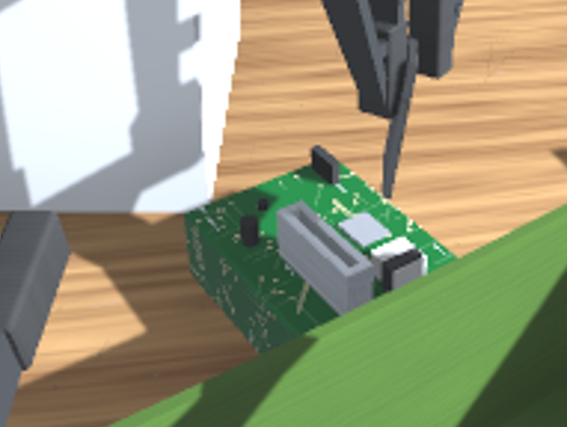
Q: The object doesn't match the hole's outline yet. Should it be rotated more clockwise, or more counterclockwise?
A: It should be rotated more counterclockwise.
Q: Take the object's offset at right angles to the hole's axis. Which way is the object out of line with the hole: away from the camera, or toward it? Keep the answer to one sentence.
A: It is out of line away from the camera.
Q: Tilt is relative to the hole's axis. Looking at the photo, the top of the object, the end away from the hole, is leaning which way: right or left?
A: right
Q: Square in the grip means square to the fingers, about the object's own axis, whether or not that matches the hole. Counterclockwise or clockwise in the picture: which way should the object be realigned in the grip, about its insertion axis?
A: clockwise
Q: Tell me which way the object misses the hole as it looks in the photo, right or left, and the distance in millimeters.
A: Right, 14.5 millimeters
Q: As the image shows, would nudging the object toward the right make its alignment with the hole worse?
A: Yes
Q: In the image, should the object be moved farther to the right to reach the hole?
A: No
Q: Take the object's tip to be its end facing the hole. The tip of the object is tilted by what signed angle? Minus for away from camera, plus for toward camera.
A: +13°
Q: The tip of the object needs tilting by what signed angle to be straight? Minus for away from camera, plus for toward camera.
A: -13°
